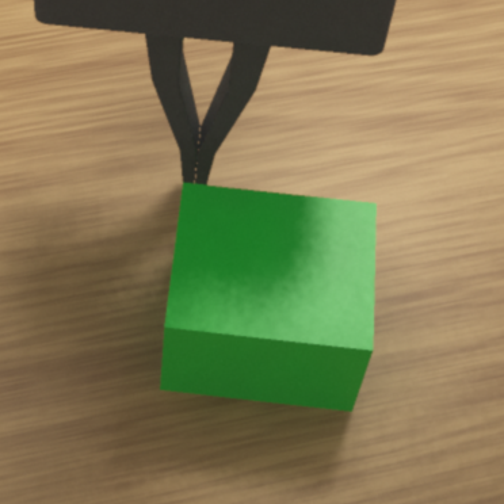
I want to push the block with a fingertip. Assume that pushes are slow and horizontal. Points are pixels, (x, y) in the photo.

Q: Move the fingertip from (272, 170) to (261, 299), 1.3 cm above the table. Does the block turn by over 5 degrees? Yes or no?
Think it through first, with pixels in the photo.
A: In the photo, it goes mostly down.
The center of mass is at (267, 297). Projected to the push's height, it's at (265, 308).
The push's line passes through the center of mass.
Pushing down, through the center of mass, slides it with almost no turn.
Answer: No
